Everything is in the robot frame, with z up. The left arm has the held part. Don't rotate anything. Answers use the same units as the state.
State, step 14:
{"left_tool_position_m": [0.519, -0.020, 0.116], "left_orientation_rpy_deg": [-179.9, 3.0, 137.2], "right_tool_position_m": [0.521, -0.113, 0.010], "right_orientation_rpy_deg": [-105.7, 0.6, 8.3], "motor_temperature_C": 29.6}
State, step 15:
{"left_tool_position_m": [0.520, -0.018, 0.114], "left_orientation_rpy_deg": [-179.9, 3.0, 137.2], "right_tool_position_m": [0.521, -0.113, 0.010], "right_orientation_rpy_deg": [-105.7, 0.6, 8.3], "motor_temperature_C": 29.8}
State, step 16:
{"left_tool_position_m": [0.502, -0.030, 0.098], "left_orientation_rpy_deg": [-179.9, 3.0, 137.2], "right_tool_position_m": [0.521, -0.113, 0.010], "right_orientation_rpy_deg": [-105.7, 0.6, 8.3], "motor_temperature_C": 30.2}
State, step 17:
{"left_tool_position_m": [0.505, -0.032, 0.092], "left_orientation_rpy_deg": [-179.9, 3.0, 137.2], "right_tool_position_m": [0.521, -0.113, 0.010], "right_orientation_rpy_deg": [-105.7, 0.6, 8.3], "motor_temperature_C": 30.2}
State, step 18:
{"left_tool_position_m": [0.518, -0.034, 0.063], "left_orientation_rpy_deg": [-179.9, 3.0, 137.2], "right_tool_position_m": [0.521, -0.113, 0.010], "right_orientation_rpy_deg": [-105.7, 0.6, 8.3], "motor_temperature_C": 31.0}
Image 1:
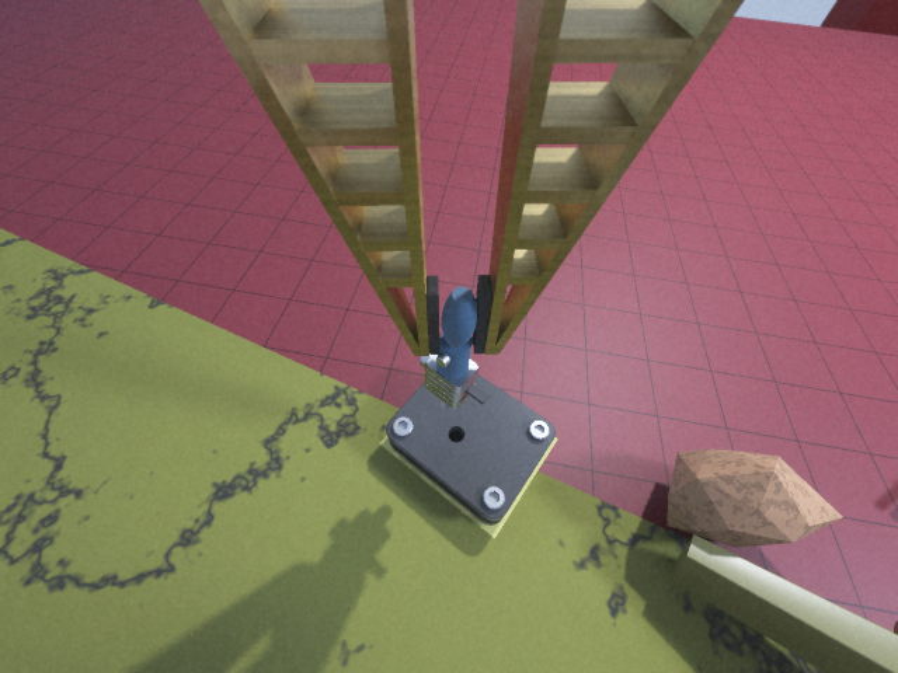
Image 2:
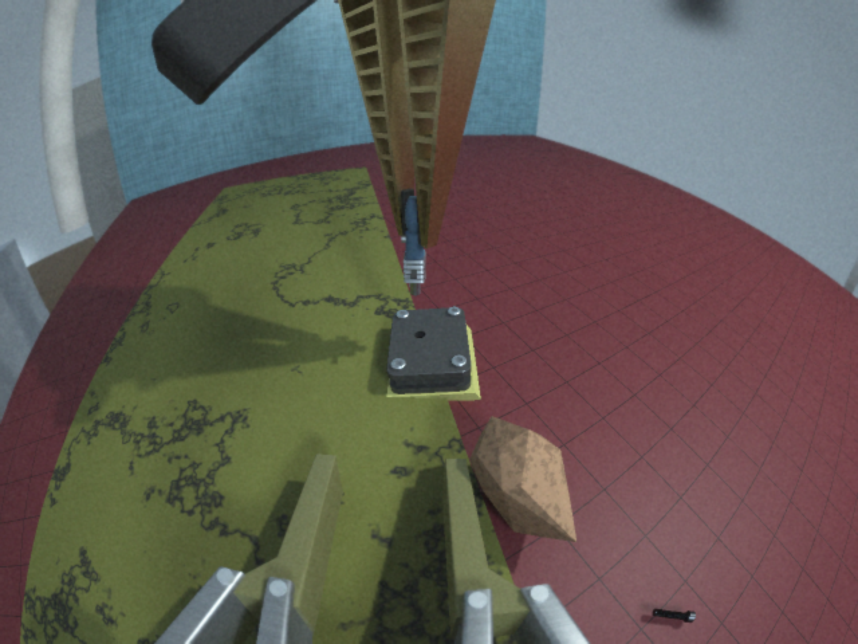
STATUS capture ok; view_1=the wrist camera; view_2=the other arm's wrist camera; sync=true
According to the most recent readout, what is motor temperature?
31.0 C
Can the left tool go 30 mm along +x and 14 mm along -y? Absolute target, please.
[0.548, -0.048, 0.063]
